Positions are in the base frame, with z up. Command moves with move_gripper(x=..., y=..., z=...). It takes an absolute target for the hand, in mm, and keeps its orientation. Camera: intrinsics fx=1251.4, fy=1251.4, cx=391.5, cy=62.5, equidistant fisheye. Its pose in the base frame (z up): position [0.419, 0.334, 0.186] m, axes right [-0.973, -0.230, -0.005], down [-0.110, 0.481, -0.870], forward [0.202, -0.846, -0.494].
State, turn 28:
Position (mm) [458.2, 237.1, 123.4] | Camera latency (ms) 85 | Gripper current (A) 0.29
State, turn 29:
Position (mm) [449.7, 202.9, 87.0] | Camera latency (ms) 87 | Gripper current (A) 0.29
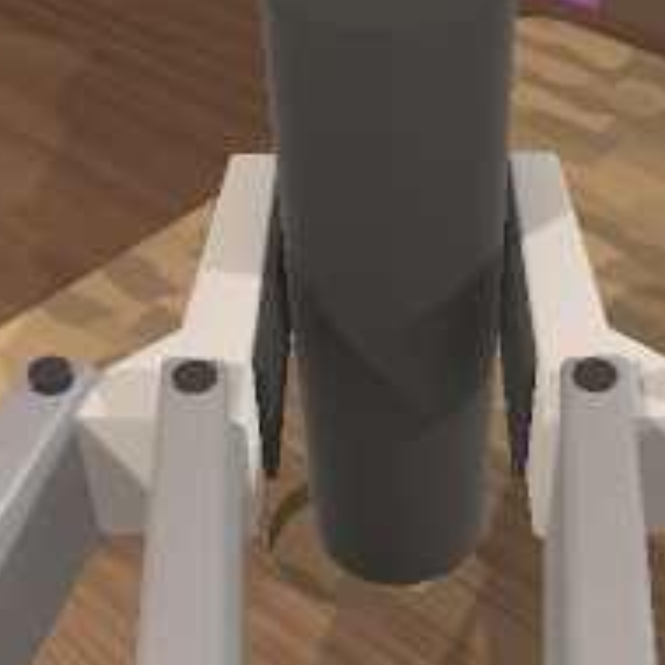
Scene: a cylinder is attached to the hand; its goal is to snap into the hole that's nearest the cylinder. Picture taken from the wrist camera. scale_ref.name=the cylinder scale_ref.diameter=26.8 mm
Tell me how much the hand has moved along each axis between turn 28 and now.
[-8.5, -34.2, -36.4]

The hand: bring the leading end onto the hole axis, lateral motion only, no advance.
move_gripper(x=455.5, y=204.5, z=87.0)

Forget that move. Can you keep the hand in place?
move_gripper(x=449.7, y=202.9, z=87.0)
